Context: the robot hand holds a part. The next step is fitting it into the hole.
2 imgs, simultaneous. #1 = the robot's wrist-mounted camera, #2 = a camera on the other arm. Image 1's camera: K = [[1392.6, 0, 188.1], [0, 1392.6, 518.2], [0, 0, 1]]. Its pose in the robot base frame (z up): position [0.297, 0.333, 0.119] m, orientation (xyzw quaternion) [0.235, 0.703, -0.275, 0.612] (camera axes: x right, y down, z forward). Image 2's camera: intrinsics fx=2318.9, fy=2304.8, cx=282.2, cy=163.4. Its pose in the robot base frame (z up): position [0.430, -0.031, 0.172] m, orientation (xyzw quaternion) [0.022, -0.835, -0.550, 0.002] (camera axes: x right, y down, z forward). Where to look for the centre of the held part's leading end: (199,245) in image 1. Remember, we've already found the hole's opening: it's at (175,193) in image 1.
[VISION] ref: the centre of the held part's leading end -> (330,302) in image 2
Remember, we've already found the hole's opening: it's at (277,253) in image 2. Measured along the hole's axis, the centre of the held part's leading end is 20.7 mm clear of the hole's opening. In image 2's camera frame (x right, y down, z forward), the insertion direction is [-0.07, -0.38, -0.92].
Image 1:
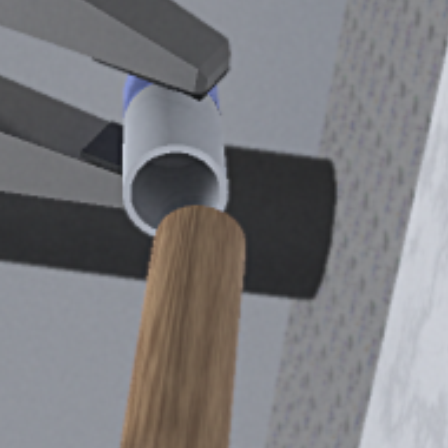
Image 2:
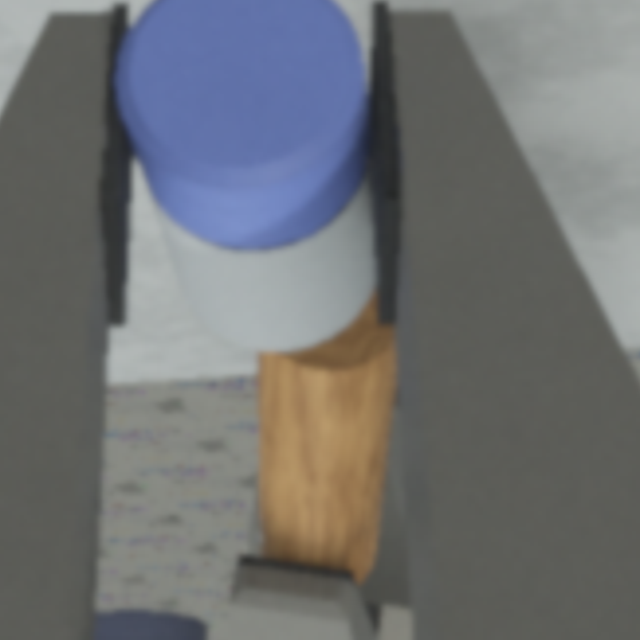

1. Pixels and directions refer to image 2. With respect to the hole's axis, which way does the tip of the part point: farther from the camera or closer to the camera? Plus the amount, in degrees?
5° farther
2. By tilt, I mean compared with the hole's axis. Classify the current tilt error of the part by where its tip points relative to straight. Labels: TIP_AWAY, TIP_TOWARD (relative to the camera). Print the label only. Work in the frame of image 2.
TIP_AWAY
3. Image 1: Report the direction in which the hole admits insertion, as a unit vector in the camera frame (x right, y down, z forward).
[-0.03, -0.67, 0.75]
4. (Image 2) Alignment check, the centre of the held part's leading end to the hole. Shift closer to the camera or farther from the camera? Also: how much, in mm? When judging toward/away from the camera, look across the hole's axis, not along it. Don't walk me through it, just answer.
2.1 mm closer
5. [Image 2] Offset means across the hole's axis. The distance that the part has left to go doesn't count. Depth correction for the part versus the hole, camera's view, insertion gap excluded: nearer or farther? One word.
nearer
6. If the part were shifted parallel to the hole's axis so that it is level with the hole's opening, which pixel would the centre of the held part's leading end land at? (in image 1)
(195,177)
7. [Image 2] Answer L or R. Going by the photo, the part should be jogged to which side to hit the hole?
L
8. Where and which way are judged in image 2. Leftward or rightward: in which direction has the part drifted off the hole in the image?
Rightward
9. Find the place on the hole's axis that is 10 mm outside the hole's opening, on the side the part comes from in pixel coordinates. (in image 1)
(176,225)
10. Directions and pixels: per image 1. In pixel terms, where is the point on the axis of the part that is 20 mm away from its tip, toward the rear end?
(189,327)
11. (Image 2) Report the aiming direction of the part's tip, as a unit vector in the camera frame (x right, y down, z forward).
[0.00, -0.46, -0.89]
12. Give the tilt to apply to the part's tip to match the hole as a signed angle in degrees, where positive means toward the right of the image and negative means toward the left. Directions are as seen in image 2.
-5°
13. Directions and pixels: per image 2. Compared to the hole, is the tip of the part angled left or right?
Right.
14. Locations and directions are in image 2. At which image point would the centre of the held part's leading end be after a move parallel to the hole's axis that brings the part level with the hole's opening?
(318,222)
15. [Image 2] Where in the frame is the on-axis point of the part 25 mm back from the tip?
(325,404)
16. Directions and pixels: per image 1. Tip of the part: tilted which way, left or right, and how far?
6° to the right
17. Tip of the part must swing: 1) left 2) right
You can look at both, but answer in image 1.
1
